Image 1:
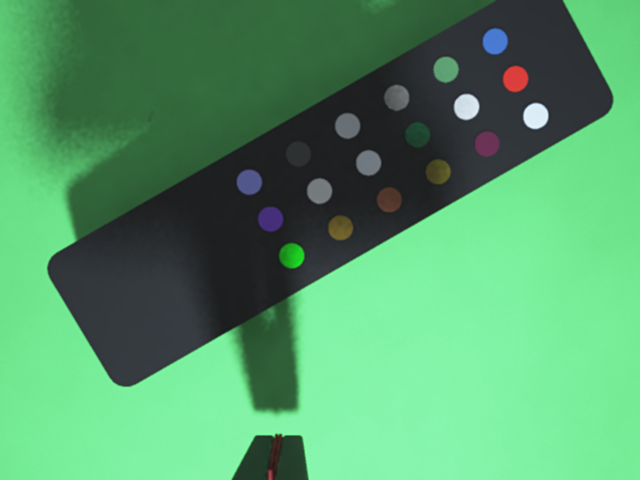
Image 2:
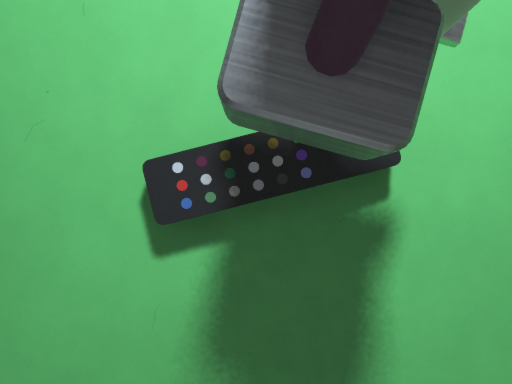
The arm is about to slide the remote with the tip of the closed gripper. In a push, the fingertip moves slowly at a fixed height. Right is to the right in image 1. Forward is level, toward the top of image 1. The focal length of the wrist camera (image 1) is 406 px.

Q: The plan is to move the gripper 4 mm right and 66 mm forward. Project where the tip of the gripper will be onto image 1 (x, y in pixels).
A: [292, 233]

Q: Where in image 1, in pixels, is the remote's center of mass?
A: [330, 187]

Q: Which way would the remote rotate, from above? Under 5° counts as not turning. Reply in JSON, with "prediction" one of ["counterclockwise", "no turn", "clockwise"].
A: {"prediction": "clockwise"}
